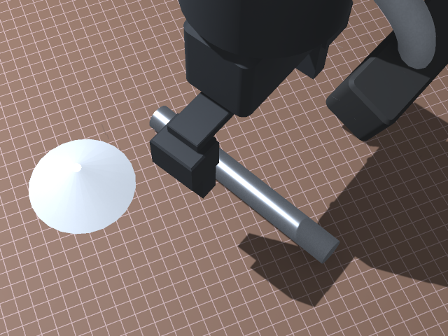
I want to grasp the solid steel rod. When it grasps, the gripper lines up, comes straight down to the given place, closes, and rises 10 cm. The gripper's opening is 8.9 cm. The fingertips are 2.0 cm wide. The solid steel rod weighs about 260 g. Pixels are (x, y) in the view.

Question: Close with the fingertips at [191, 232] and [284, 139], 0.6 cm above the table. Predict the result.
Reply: It's held firmly, and lifts cleanly.
